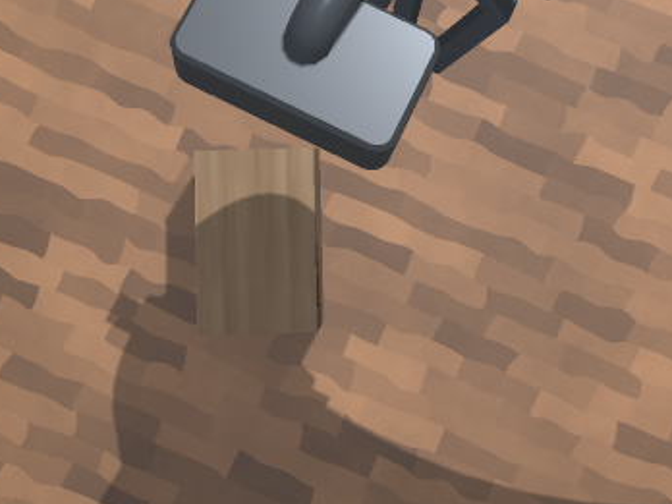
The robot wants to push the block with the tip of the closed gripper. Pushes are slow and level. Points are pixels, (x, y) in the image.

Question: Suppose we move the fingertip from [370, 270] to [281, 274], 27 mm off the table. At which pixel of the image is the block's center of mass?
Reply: [260, 238]

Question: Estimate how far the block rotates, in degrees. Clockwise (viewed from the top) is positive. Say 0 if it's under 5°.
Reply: 21
